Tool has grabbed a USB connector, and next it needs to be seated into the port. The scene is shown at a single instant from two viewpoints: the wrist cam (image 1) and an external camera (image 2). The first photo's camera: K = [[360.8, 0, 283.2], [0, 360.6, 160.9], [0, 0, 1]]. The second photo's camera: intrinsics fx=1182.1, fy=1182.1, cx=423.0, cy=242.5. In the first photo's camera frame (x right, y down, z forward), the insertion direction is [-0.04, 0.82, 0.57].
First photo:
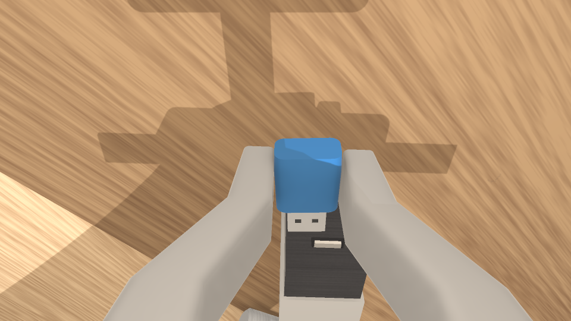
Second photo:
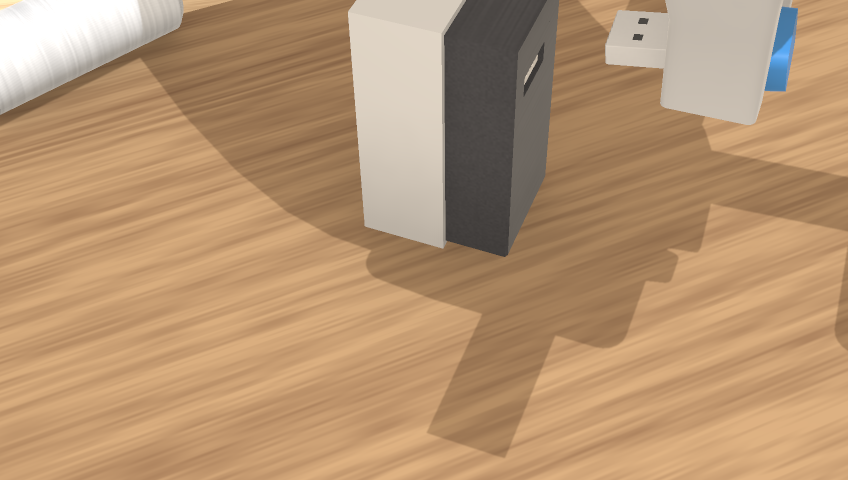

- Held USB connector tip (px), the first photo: (306, 226)
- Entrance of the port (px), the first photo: (328, 242)
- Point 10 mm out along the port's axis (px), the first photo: (331, 222)
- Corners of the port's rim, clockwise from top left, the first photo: (310, 237), (344, 238), (346, 248), (311, 247)
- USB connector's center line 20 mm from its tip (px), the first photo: (307, 184)
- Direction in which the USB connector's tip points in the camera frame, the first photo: [0.03, 0.73, 0.68]
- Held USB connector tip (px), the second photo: (611, 36)
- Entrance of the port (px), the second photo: (534, 69)
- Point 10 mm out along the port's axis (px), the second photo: (583, 80)
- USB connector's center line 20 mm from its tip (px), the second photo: (716, 44)
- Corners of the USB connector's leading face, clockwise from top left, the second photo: (617, 9), (618, 28), (605, 64), (604, 45)
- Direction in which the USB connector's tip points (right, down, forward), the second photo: [-0.94, -0.13, 0.32]
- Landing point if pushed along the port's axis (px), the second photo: (549, 22)
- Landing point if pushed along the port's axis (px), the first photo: (303, 252)
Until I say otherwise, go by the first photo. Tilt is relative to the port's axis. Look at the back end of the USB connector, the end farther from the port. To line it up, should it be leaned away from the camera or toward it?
Away
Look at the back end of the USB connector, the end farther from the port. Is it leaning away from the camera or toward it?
Toward it
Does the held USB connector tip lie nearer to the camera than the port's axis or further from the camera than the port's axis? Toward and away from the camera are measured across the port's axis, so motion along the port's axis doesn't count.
Nearer
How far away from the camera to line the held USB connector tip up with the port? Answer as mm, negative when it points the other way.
+6.1
